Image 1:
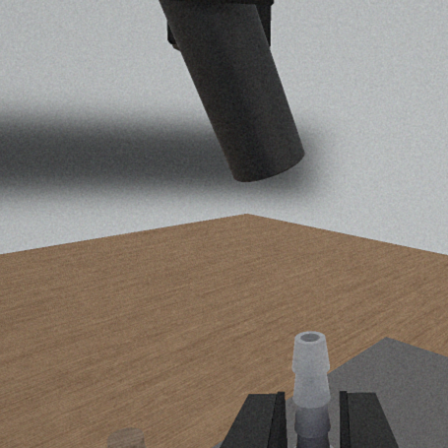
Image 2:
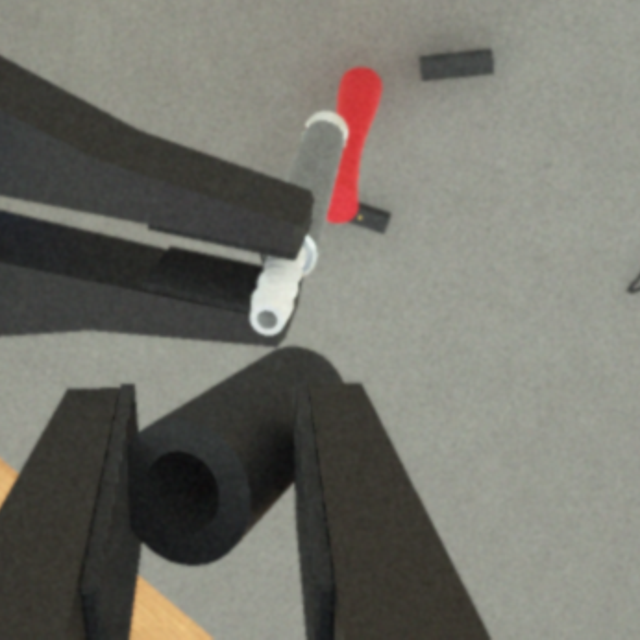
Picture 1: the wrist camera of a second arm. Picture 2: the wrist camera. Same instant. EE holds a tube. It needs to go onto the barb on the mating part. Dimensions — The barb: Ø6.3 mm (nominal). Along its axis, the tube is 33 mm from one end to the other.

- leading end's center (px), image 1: (269, 166)
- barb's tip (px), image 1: (310, 337)
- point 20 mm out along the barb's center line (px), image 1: (307, 216)
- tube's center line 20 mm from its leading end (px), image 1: (220, 35)
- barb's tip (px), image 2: (267, 319)
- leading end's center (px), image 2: (297, 398)
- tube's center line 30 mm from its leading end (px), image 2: (195, 481)
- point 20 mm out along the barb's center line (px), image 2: (243, 396)
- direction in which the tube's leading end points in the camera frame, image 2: [0.39, 0.02, 0.92]
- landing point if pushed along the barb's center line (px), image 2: (320, 292)
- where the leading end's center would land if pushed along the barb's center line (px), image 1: (277, 321)
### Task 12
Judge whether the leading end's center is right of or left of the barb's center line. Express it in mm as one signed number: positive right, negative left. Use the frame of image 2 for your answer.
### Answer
6.3
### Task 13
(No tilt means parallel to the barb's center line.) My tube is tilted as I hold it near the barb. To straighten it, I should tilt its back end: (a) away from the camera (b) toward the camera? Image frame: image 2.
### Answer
a
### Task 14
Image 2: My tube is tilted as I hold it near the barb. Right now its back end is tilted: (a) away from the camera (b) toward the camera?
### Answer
b
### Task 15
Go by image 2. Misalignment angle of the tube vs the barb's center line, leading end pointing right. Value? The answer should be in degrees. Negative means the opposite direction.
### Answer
14
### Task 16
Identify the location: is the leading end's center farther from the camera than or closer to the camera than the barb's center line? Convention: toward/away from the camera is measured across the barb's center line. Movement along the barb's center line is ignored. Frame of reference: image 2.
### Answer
closer
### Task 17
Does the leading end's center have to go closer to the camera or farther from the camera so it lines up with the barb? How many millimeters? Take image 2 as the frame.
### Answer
farther, 6.7 mm
